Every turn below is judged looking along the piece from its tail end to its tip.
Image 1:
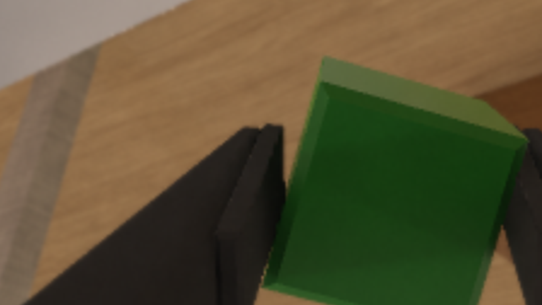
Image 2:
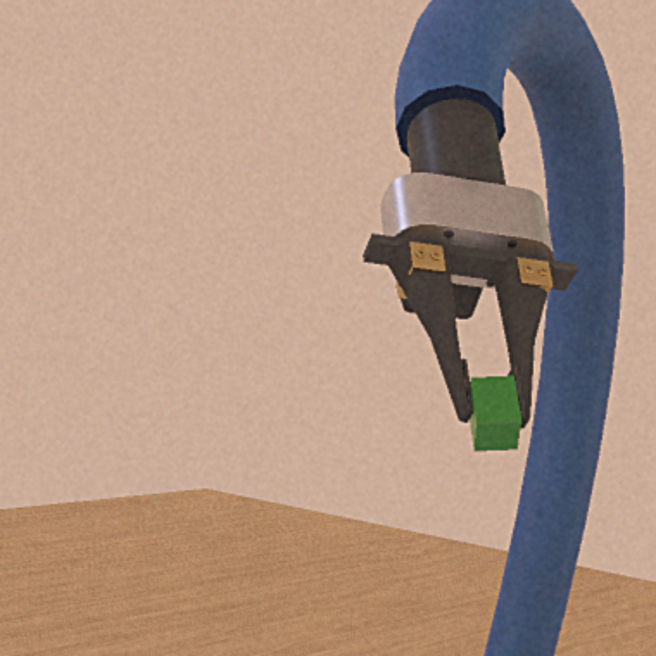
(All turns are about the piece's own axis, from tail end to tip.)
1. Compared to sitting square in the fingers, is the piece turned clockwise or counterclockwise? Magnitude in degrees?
clockwise, 16°
